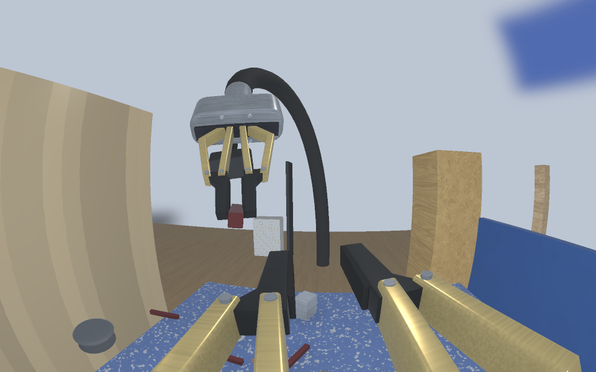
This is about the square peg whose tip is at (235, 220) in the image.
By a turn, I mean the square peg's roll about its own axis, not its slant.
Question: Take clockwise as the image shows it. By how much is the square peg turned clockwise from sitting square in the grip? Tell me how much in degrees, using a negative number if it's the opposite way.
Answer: +8
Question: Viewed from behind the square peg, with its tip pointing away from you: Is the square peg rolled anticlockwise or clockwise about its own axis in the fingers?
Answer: Anticlockwise
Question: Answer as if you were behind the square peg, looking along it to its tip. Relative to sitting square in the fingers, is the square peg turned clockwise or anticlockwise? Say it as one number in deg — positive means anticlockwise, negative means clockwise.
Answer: +8
